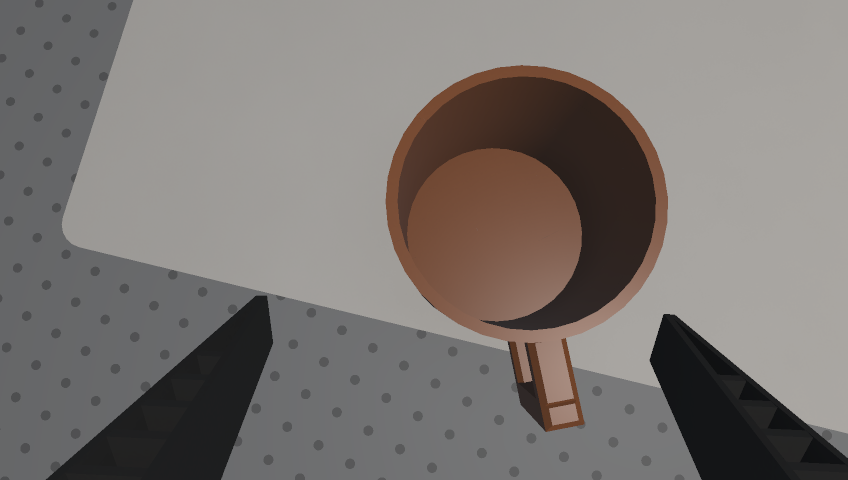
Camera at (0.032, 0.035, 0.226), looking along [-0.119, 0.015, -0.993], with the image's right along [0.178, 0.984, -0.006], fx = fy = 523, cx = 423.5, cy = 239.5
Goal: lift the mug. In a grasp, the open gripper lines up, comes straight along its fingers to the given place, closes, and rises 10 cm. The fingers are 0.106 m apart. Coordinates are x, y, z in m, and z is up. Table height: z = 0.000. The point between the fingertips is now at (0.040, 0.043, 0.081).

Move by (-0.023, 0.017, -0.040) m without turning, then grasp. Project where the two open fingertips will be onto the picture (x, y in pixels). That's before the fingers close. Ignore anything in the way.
(340, 243) and (638, 256)

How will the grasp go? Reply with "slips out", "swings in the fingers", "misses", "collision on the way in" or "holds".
holds

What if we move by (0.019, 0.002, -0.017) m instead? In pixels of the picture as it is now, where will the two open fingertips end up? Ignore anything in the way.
(303, 380) and (653, 397)

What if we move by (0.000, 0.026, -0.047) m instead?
(379, 303) and (670, 316)

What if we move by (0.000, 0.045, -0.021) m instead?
(430, 292) and (767, 307)

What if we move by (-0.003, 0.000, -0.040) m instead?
(302, 307) and (604, 320)

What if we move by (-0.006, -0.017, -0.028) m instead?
(242, 309) and (565, 324)

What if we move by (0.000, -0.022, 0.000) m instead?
(191, 334) and (578, 352)
